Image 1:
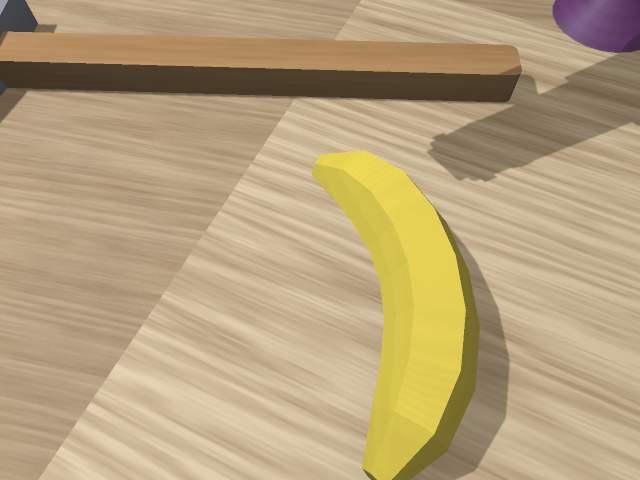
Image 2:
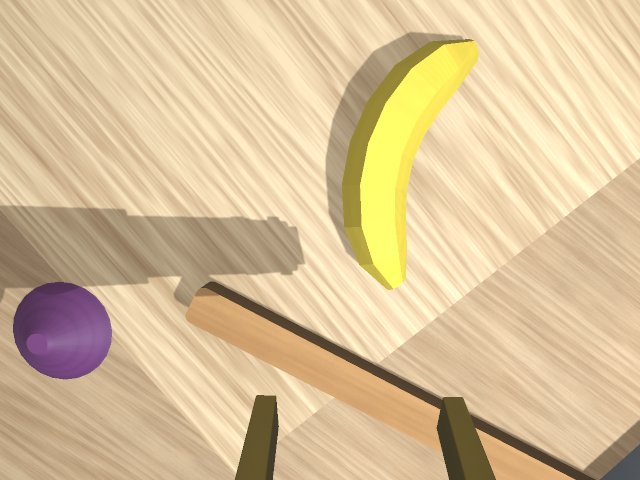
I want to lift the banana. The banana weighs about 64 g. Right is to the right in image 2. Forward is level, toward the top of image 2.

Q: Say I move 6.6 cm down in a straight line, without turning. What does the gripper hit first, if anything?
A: Nothing
